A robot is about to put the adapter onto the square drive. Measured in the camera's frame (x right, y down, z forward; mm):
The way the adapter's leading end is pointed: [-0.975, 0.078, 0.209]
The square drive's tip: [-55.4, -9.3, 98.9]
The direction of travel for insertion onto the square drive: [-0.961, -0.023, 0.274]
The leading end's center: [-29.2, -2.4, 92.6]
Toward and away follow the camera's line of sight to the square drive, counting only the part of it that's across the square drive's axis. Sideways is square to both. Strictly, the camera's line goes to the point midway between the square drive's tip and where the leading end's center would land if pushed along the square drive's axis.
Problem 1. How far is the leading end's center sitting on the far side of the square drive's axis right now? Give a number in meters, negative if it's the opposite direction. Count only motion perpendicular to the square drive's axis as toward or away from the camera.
0.0009
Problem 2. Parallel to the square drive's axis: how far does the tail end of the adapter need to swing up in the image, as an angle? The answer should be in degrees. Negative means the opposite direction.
-6
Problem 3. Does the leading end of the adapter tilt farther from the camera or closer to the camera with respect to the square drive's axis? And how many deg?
Closer, 4°
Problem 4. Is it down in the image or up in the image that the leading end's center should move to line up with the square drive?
Up
